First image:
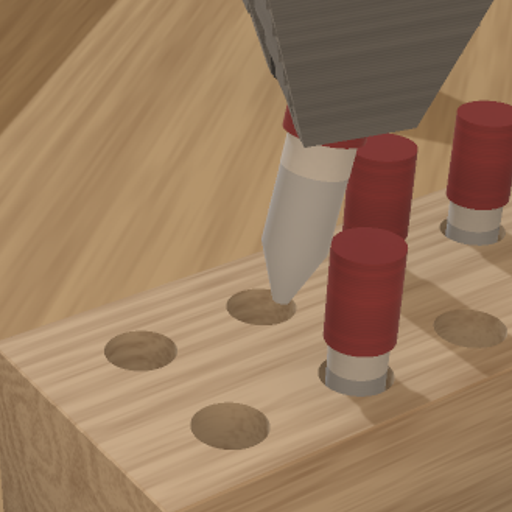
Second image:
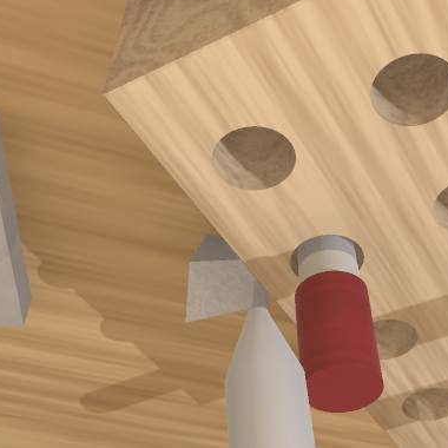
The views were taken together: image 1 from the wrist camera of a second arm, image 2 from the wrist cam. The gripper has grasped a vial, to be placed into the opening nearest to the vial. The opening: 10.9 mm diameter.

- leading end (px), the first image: [280, 300]
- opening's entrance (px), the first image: [230, 425]
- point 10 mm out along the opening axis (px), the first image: [232, 365]
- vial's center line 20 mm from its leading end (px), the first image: [318, 154]
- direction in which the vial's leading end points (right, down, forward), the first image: [-0.17, 0.87, 0.47]
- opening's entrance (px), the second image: [254, 159]
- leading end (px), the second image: [257, 311]
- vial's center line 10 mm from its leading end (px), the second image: [266, 399]
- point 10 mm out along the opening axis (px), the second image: [254, 214]
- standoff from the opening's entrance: 19.6 mm
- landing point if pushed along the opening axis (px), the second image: [255, 193]
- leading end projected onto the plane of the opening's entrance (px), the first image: [273, 422]
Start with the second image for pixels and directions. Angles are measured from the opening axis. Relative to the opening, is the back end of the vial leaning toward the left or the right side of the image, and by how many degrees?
Toward the right side, 5 degrees
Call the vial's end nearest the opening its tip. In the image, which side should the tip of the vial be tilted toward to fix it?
Right
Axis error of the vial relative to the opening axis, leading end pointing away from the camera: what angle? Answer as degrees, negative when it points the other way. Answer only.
-11
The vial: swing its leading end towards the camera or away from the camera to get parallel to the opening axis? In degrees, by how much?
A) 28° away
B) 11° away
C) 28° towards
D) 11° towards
B
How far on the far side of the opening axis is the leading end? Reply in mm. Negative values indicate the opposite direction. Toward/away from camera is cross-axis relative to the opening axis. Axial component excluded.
5.9
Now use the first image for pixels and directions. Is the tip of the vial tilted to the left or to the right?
The tip is tilted to the left.
